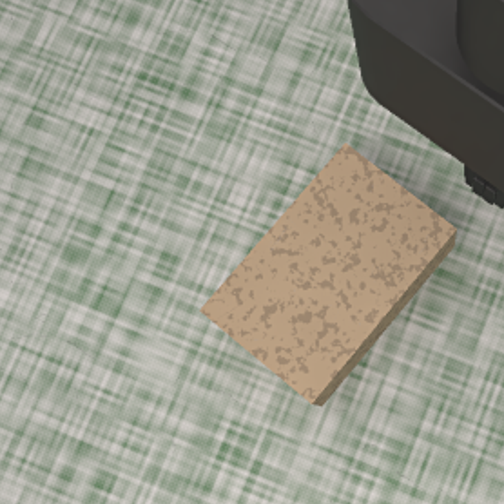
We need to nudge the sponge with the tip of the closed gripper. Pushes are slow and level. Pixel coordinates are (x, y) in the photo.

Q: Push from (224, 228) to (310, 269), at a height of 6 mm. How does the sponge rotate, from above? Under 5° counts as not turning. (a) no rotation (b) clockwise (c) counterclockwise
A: a
